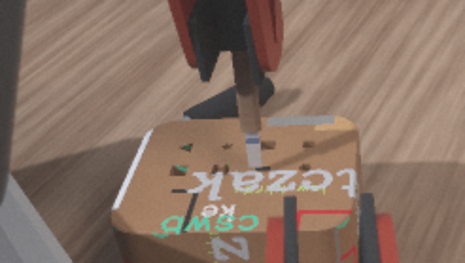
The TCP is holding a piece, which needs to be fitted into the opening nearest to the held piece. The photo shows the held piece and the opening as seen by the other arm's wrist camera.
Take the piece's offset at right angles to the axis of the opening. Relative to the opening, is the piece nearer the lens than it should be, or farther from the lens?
Nearer

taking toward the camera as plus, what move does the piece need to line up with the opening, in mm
-1.7 mm

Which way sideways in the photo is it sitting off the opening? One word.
left

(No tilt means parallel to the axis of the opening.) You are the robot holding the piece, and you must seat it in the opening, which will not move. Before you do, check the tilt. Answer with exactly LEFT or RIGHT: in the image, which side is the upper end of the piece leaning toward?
RIGHT

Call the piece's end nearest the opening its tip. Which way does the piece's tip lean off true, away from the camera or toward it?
Toward

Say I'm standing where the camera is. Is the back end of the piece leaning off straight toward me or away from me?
Away
